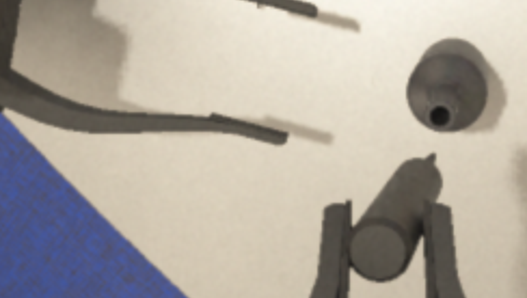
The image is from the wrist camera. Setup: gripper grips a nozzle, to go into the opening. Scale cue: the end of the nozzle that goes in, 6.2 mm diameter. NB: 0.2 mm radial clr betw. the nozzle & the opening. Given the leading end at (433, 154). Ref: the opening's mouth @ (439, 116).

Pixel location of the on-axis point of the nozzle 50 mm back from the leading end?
(407, 200)
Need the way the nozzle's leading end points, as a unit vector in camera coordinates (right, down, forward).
[0.15, -0.09, 0.99]
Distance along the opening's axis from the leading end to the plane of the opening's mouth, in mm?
Hard to tell from nearly end-on: probably 48 to 76 mm. A side view would help.
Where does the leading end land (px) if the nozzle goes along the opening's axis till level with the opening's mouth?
(447, 105)
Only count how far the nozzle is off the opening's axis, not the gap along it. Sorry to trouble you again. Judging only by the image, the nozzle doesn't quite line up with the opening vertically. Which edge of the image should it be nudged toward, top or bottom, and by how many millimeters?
Bottom, 3.5 mm
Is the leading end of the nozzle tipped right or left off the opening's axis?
Right
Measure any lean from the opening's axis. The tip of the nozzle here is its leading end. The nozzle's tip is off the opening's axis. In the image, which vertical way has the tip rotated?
Down
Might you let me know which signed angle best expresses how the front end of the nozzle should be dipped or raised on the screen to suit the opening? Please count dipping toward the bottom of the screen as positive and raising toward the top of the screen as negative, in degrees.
-4°
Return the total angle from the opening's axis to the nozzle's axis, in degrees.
4°
